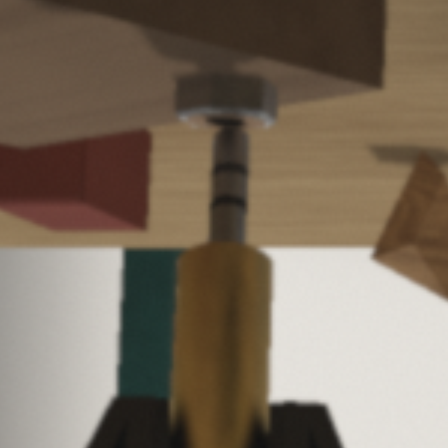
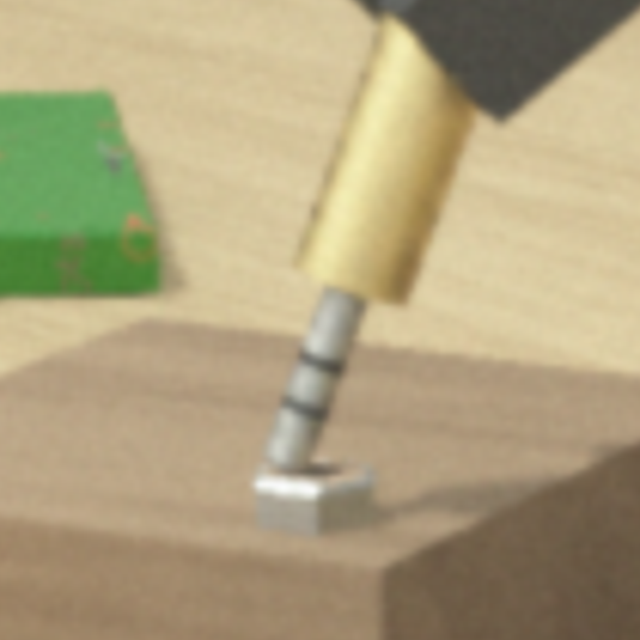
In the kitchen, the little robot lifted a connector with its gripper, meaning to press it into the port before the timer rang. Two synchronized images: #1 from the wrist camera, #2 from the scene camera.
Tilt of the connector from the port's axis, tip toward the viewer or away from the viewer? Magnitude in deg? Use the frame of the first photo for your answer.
away, 21 degrees
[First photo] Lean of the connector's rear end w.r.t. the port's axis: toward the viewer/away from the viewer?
toward
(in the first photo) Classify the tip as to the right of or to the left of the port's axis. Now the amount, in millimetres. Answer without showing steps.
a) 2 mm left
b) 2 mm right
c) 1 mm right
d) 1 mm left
c
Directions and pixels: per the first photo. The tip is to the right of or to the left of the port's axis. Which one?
right
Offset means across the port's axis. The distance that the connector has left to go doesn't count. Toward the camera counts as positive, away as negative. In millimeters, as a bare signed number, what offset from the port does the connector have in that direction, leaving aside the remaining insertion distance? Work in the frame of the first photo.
-3
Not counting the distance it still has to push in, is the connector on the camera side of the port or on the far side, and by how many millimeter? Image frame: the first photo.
On the far side, 3 mm.
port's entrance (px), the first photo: (225, 121)
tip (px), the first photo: (231, 133)
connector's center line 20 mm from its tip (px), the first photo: (223, 322)
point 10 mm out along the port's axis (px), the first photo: (220, 228)
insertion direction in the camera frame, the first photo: [0.04, -1.00, 0.04]
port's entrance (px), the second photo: (315, 471)
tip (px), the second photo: (283, 468)
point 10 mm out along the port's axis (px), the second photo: (314, 335)
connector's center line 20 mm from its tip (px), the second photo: (378, 206)
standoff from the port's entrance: 1 mm
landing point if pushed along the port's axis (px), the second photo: (283, 476)
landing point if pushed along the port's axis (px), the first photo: (231, 126)
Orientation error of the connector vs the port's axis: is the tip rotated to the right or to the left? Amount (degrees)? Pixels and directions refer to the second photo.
left, 20 degrees
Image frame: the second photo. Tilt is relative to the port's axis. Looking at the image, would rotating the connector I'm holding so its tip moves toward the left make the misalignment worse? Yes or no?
Yes
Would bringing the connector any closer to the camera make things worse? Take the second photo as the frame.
Yes
